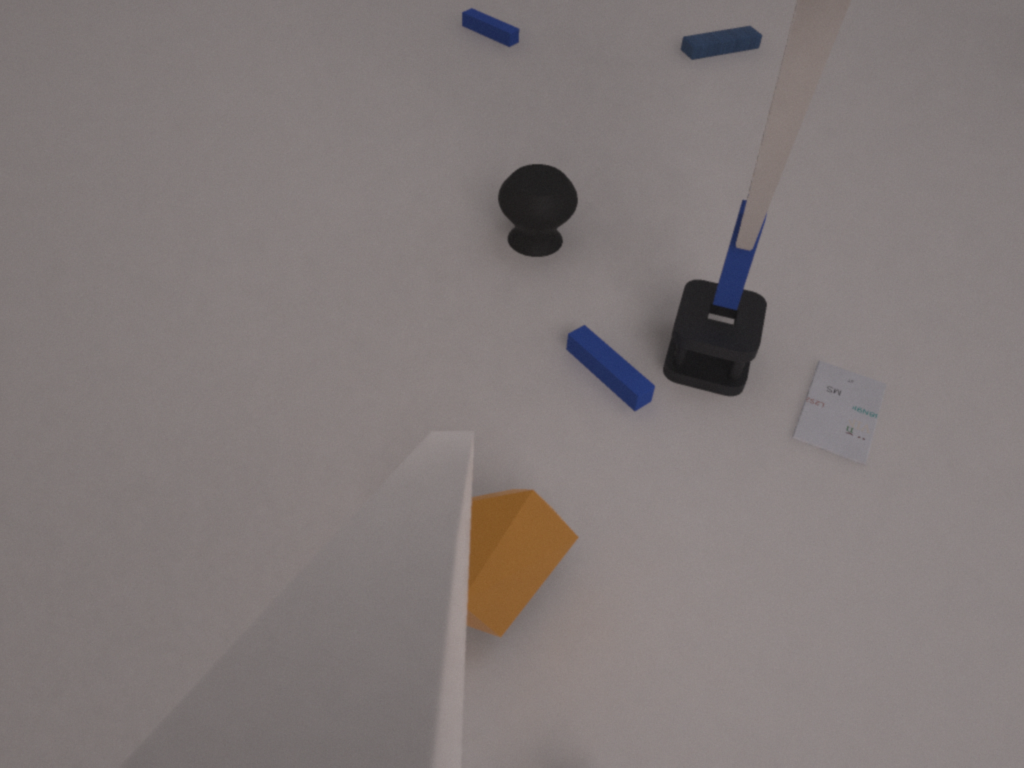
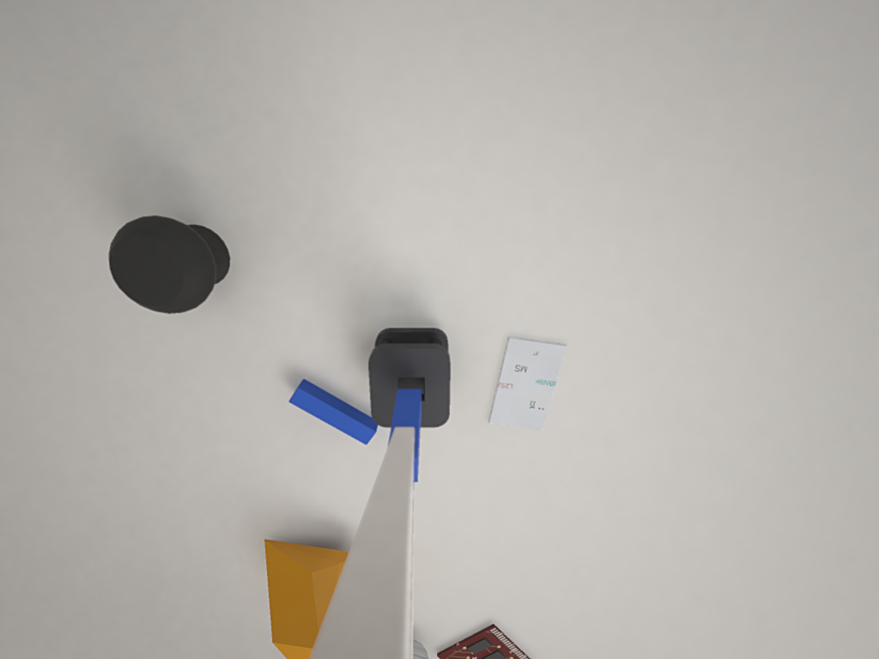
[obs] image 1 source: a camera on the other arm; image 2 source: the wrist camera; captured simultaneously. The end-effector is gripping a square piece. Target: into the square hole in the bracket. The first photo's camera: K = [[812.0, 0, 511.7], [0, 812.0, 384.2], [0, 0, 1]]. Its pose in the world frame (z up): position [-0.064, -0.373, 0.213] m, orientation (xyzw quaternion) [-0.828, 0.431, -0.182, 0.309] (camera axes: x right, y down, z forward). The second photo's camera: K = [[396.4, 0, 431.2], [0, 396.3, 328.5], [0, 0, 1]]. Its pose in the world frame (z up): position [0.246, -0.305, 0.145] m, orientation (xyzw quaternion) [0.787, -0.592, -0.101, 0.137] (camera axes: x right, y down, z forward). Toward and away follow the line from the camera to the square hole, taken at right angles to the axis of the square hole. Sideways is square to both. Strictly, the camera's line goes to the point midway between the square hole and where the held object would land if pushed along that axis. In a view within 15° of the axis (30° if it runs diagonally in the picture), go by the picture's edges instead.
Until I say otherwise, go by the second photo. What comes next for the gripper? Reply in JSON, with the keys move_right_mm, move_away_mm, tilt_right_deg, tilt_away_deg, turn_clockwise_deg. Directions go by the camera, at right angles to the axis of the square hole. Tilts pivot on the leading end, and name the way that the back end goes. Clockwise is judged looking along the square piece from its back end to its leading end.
{"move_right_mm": 0.3, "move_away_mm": -0.3, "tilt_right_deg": 0, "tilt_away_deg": 1, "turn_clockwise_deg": 0}

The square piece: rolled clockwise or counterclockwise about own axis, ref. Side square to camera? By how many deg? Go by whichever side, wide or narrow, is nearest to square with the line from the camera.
6° counterclockwise
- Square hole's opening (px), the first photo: (722,314)
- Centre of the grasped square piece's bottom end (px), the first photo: (726,300)
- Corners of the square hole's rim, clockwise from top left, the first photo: (711,302), (737,309), (734,326), (707,319)
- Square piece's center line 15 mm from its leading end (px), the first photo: (735,269)
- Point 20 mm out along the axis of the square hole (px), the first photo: (735,273)
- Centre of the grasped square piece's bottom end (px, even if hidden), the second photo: (409,399)
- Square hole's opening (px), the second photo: (411,389)
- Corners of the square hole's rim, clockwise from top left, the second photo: (398,378), (423,378), (424,400), (398,400)
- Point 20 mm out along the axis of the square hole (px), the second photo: (408,416)
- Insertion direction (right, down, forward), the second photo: [0.00, -0.33, 0.94]
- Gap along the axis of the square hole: 7.2 mm
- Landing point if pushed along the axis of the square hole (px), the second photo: (410,390)
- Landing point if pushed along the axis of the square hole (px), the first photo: (721,314)

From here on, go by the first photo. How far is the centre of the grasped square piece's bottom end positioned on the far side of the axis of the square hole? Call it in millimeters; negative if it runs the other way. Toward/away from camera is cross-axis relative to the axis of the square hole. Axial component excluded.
-0.3
